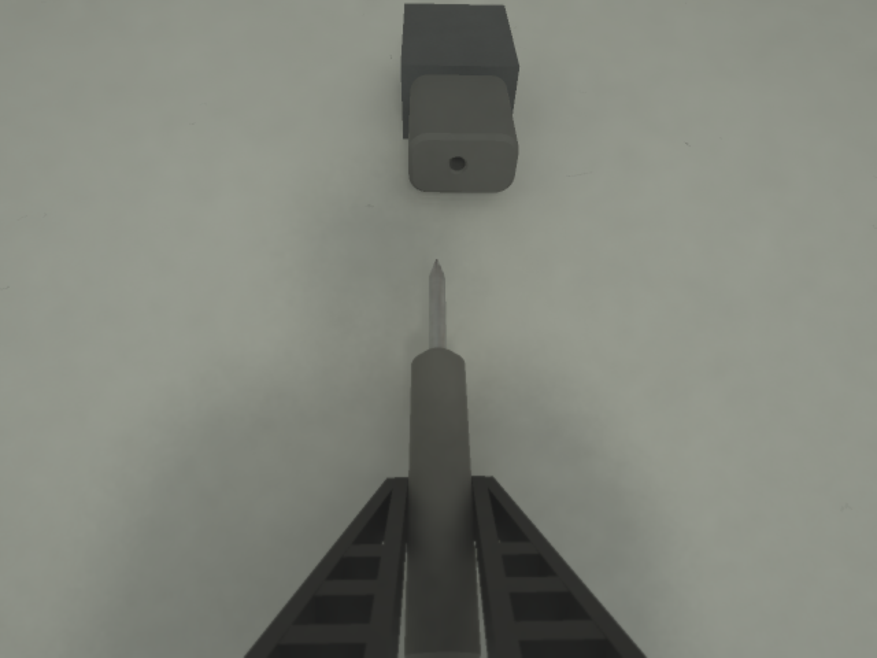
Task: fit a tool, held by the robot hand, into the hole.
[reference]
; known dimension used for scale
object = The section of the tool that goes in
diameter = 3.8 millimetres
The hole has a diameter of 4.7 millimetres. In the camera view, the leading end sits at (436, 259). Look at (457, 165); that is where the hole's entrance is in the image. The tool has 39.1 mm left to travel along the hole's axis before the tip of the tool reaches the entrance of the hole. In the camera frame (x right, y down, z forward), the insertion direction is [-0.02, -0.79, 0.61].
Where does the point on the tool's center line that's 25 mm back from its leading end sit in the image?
(437, 343)

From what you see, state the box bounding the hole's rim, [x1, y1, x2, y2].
[449, 158, 465, 172]

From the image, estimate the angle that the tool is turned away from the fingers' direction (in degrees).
37

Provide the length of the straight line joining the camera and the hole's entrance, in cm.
15.2 cm

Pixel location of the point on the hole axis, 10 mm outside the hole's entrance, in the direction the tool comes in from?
(458, 186)

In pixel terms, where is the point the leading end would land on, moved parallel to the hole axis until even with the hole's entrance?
(434, 164)

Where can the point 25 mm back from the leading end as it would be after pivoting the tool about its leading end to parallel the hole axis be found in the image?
(438, 344)

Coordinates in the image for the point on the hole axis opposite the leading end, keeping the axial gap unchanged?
(463, 260)
